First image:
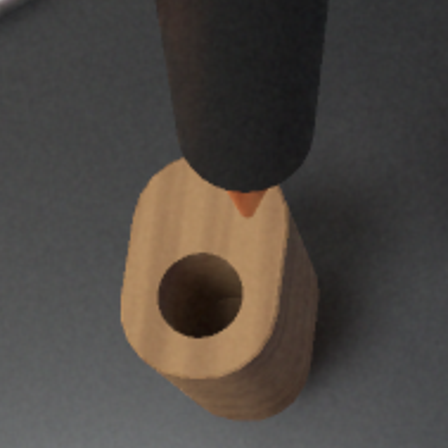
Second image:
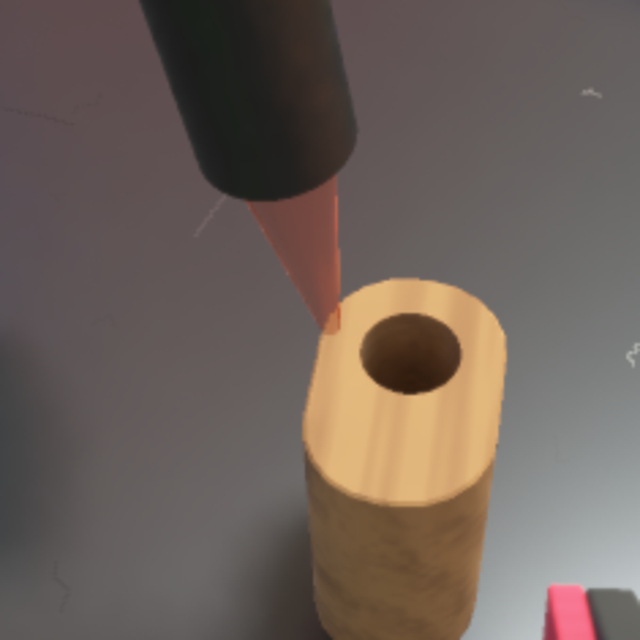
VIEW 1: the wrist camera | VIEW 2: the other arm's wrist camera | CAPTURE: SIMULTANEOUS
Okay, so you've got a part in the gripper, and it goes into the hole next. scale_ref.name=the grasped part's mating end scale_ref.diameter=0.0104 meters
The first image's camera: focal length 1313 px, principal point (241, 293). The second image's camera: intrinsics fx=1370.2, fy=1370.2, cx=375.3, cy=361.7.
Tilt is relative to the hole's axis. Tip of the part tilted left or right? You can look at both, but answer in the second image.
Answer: Right

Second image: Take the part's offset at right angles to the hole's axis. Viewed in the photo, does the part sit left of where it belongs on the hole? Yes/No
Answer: Yes

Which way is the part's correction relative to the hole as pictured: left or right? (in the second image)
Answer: Right

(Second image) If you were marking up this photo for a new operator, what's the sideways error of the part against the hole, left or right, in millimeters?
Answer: Left, 9.0 mm

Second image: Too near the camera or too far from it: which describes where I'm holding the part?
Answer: Too near the camera.
